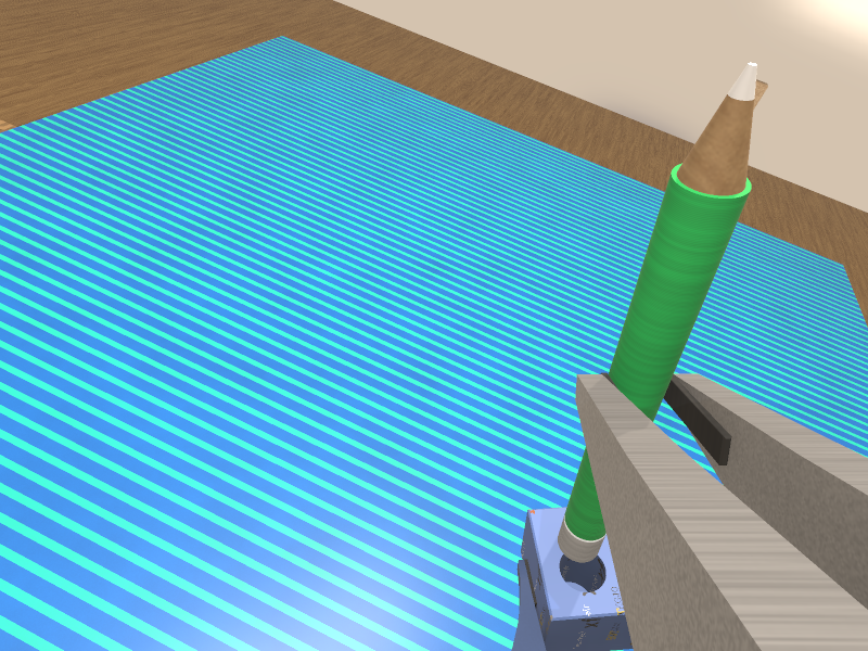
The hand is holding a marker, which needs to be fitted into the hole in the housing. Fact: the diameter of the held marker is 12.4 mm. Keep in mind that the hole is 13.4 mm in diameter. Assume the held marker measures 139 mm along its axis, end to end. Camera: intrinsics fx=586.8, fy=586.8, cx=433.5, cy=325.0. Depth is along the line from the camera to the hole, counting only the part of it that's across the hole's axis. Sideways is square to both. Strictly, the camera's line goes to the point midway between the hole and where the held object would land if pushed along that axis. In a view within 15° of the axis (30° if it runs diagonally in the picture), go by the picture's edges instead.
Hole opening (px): (582, 569)
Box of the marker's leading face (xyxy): [560, 528, 595, 560]
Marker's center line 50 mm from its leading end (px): (614, 443)
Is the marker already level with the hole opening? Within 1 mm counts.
Yes
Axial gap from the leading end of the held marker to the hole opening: 0.3 mm
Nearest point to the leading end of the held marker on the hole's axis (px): (582, 568)
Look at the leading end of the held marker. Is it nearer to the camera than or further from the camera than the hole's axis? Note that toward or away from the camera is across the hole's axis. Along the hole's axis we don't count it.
Further
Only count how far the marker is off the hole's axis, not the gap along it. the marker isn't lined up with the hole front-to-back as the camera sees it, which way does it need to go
forward, toward the camera
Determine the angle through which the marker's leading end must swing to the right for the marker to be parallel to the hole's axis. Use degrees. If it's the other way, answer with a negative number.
2
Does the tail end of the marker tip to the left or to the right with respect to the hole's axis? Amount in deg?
Right, 2°
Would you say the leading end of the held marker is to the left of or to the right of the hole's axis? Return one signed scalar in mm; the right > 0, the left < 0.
-3.4
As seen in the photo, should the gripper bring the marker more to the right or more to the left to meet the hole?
It should bring it more to the right.
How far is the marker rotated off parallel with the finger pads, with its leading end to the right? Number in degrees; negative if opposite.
-2
